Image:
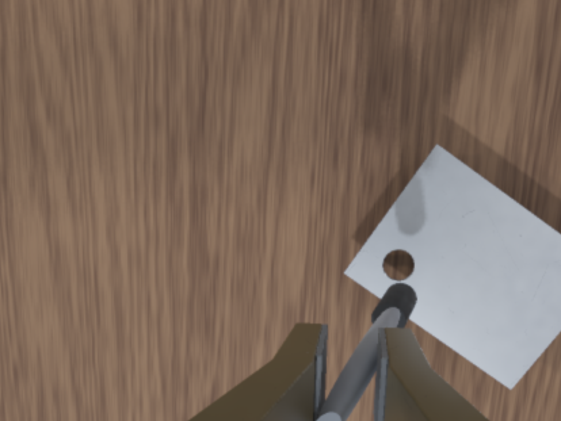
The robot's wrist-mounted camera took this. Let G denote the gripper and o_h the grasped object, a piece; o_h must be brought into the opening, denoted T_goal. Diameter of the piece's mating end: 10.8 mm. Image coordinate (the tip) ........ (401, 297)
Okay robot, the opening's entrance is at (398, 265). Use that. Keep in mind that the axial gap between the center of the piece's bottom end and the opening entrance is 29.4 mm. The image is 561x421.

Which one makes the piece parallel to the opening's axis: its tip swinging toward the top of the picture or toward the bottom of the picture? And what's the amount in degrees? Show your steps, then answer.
Tip at (401, 297)
50 mm back along its center line: (361, 367)
If it were straight, that would be at (411, 346)
The difference has a component of 24.4 px toward the bottom of the picture
At about 3.79 px/mm, that's 24.4 / 3.79 = 6.4 mm
Its back end leans asin(6.4 / 50) = 7° that way, so its tip points toward the top of the picture
Answer: down, 7 deg
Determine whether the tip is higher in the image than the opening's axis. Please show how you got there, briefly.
Tip at (401, 297), opening at (398, 265)
Gap along the axis ≈ 29.4 mm
Pushed straight in, it lands at (397, 278)
Its miss has a component of 13.3 px toward the bottom of the picture
Scale that way ≈ 2.52 px/mm
Offset = 13.3 / 2.52 = 5.3 mm
Answer: no
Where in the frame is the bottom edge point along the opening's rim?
(398, 280)
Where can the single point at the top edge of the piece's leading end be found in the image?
(401, 282)
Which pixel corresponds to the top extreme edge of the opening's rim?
(399, 249)
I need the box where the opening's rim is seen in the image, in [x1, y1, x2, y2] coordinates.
[382, 249, 414, 280]
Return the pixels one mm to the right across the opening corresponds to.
2.6
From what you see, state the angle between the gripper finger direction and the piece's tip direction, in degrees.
17 deg
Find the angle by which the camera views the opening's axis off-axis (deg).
11 deg
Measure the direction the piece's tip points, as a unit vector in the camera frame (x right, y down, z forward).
[0.30, -0.32, 0.90]
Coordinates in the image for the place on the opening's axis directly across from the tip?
(402, 281)
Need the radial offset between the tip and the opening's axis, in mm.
5.3 mm
